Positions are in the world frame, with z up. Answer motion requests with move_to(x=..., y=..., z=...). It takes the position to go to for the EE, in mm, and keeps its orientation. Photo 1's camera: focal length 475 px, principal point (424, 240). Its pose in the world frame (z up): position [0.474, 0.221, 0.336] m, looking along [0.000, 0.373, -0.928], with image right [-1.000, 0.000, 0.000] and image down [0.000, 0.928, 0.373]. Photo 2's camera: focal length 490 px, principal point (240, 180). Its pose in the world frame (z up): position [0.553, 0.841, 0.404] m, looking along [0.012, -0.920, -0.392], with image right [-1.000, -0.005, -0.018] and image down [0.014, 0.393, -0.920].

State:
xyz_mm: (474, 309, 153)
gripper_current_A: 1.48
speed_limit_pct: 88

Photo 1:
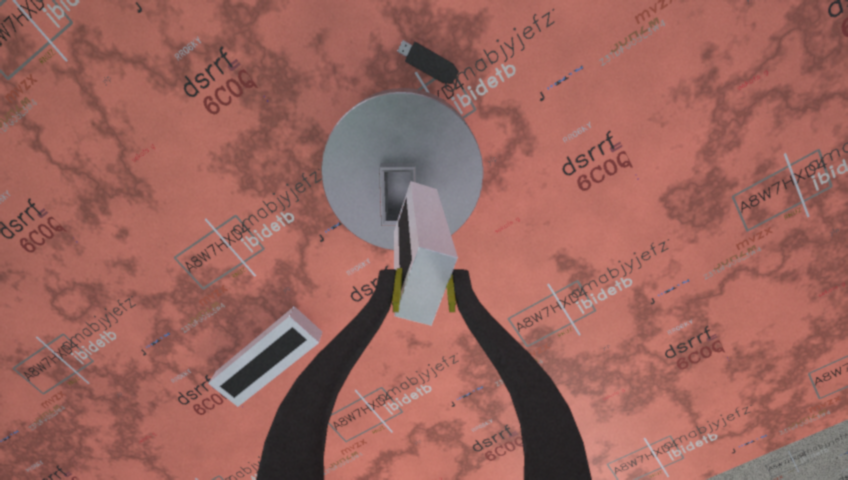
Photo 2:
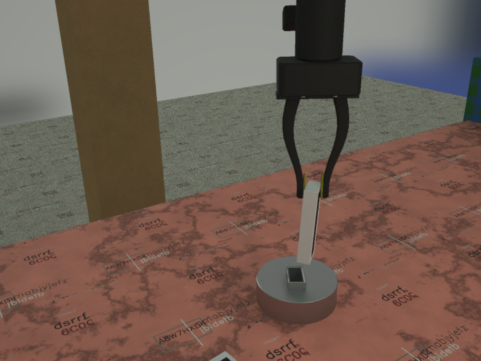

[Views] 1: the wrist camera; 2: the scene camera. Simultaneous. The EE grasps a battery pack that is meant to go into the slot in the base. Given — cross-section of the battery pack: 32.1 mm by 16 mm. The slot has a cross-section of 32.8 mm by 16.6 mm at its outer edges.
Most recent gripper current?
1.48 A

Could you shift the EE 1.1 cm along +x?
move_to(x=485, y=309, z=153)
